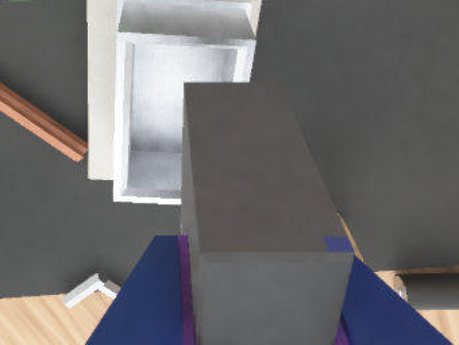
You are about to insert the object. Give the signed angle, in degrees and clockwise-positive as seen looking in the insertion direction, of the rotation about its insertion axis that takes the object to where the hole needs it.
+4°

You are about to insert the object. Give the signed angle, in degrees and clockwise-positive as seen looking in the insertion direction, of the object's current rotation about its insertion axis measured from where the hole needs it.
-4°

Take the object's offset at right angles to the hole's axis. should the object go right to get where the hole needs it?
no

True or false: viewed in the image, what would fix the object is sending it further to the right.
False

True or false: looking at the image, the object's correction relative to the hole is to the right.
False

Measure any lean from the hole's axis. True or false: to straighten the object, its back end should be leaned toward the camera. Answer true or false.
false
